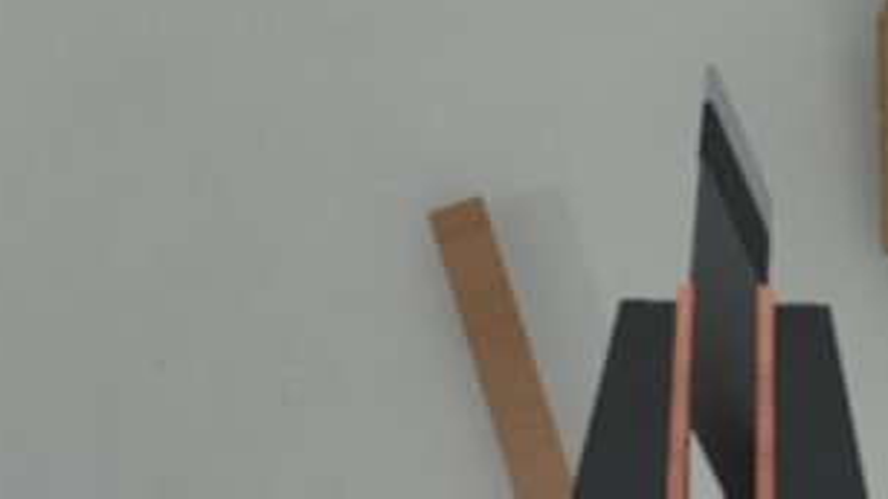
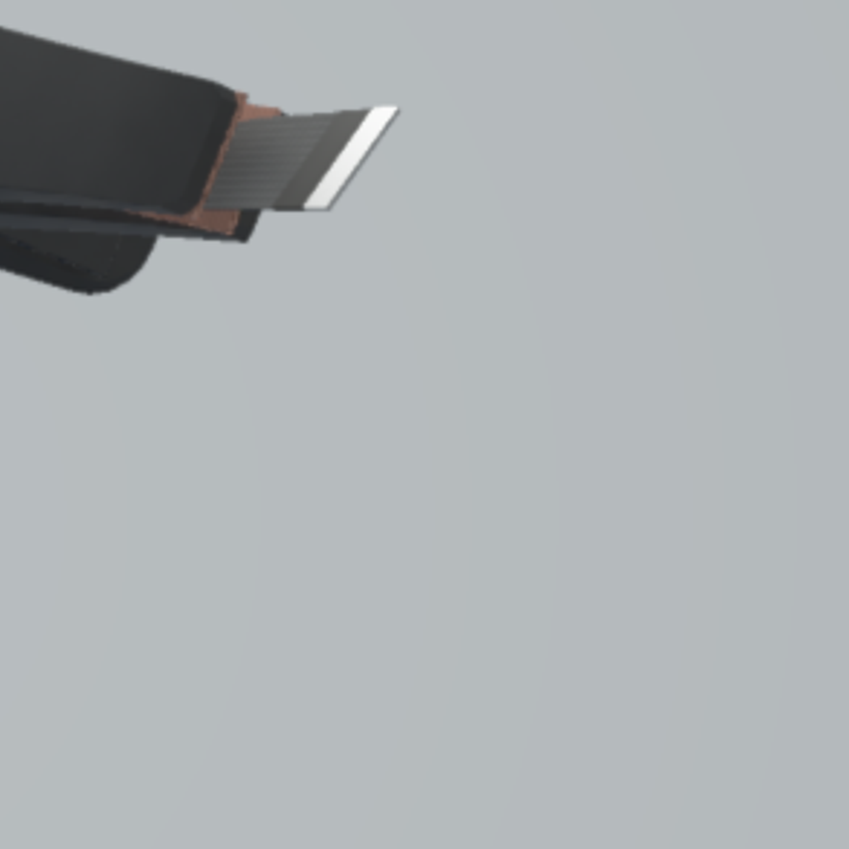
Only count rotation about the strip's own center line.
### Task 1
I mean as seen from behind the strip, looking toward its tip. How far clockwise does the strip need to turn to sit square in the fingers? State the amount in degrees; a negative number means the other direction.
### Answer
19
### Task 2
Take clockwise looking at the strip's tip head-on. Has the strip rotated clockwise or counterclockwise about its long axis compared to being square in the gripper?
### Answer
clockwise
